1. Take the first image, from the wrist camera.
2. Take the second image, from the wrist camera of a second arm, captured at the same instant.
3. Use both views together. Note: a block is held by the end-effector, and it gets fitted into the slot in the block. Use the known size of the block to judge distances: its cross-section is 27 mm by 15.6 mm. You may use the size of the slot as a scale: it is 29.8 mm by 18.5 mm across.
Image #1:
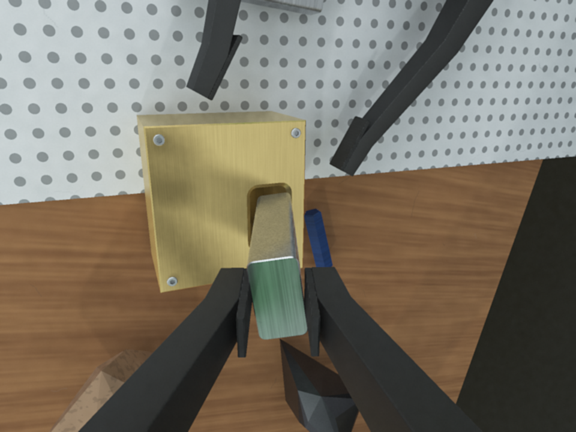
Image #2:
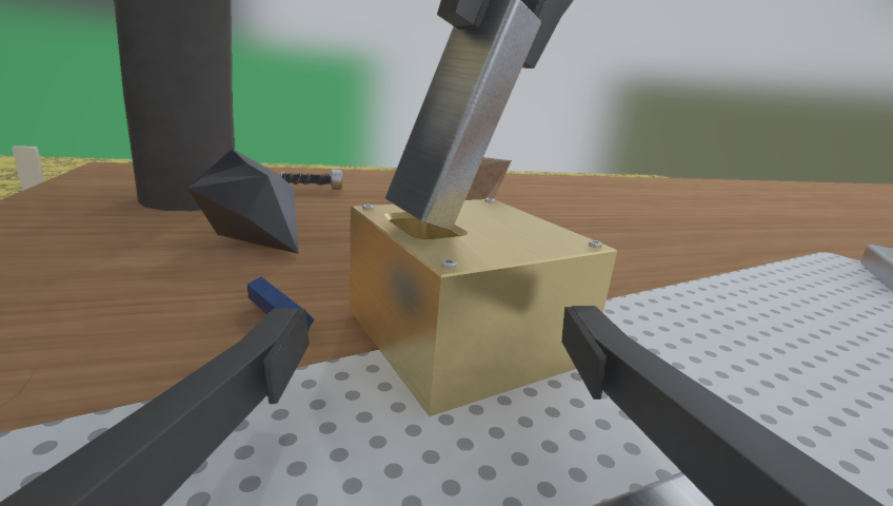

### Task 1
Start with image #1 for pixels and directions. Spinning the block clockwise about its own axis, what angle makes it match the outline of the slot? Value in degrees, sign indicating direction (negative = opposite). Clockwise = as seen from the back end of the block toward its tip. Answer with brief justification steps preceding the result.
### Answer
Across its tip, its midline runs from [261, 223] to [293, 219]
Matched to the slot, that would run from [261, 221] to [294, 221]
So it's rolled about 8° counterclockwise
=> 8

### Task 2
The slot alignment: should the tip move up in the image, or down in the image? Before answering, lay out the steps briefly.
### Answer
Tip at [277, 221], slot at [269, 217]
Gap along the axis ≈ 3.6 mm
Pushed straight in, it lands at [274, 218]
Its miss has a component of 1.7 px down in the image
Scale that way ≈ 1.96 px/mm
Offset = 1.7 / 1.96 = 0.9 mm
=> up

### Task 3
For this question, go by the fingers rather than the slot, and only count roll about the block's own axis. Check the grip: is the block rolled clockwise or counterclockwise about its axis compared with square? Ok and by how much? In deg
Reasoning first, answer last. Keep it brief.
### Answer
Across its tip, its midline runs from [261, 223] to [293, 219]
Square in the fingers, that would run from [261, 221] to [294, 221]
So it's rolled about 8° counterclockwise
=> counterclockwise, 8°

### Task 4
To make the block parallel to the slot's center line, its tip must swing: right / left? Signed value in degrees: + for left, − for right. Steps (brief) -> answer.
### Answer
Tip at [277, 221]
50 mm back along its center line: [277, 264]
If it were straight, that would be at [325, 264]
The difference has a component of 44.5 px left
At about 2.54 px/mm, that's 44.5 / 2.54 = 17.5 mm
Its back end leans asin(17.5 / 50) = 20° that way, so its tip points right
=> 20
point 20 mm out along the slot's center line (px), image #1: [285, 232]
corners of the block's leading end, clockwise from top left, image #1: [256, 196], [290, 191], [297, 245], [265, 249]
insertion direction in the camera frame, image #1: [-0.37, -0.31, 0.88]
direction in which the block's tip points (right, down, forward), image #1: [-0.02, -0.30, 0.95]
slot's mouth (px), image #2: [423, 223]
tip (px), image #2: [417, 214]
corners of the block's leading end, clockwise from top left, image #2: [382, 197], [413, 208], [454, 231], [422, 222]
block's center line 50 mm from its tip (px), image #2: [471, 83]
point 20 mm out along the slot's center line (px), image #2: [427, 170]
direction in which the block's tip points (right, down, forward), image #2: [-0.39, 0.90, 0.17]
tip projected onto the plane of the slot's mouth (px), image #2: [416, 223]

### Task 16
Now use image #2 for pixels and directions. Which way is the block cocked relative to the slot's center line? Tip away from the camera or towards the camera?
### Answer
towards

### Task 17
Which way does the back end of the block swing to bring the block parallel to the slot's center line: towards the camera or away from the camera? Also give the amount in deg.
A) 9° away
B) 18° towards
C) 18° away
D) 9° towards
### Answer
D
